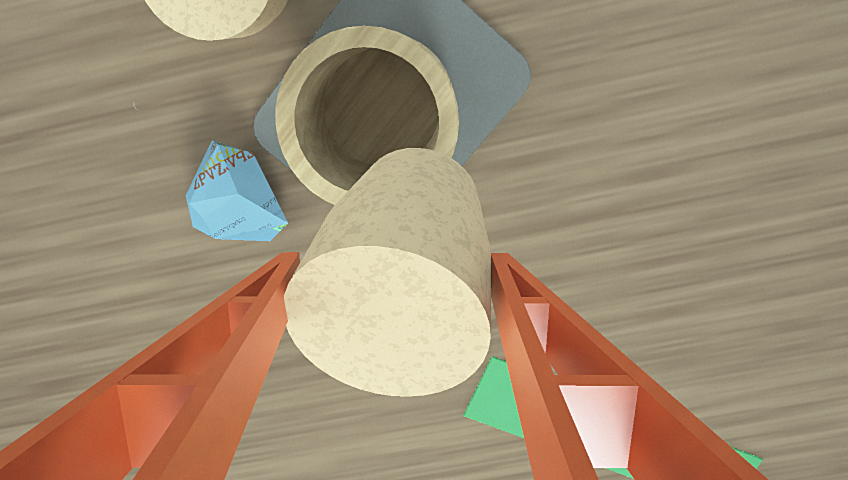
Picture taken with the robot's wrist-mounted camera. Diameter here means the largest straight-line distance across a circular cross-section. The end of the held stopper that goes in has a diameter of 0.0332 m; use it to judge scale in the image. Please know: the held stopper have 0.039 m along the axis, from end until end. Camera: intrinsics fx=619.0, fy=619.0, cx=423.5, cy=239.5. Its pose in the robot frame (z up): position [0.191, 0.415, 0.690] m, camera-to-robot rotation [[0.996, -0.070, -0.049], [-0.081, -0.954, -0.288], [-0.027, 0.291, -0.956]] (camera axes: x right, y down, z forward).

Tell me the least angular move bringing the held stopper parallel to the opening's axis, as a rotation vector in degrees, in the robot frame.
[-20, 9, 0]
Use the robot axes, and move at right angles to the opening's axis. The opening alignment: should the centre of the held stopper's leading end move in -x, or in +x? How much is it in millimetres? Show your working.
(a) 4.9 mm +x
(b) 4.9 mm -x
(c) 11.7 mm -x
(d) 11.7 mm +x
Move right ≈ -12.9 mm, along [1.00, -0.08, 0.00]
Move down in the image ≈ -14.7 mm, along [-0.08, -1.00, 0.00]
x: -12.9 × 1.0 + -14.7 × -0.08 = -11.7 mm
=> c
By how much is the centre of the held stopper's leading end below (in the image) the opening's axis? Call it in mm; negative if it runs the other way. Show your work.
Leading end at (419, 199), opening at (366, 123)
Gap along the axis ≈ 15.1 mm
Pushed straight in, it lands at (422, 185)
Its miss has a component of 61.7 px down in the image
Scale that way ≈ 4.21 px/mm
Offset = 61.7 / 4.21 = 14.7 mm
=> 14.7
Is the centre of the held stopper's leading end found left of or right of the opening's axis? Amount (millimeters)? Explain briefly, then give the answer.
Leading end at (419, 199), opening at (366, 123)
Gap along the axis ≈ 15.1 mm
Pushed straight in, it lands at (422, 185)
Its miss has a component of 54.5 px right
Scale that way ≈ 4.22 px/mm
Offset = 54.5 / 4.22 = 12.9 mm
=> 12.9 mm right
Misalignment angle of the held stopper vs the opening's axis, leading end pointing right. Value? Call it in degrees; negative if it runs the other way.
7
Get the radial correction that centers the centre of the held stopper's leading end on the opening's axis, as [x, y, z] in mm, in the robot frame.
[-11.7, 15.7, 0.0]
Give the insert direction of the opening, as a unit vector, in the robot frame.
[0.00, 0.00, -1.00]
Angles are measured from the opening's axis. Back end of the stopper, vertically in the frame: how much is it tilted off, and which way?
21°, down
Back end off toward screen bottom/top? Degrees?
Toward screen bottom, 21°
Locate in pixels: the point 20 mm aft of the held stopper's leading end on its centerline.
(404, 257)
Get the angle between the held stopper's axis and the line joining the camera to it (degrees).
35
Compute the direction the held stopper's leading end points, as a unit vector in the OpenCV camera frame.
[0.15, -0.61, 0.78]
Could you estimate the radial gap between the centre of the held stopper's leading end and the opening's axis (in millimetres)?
19.5
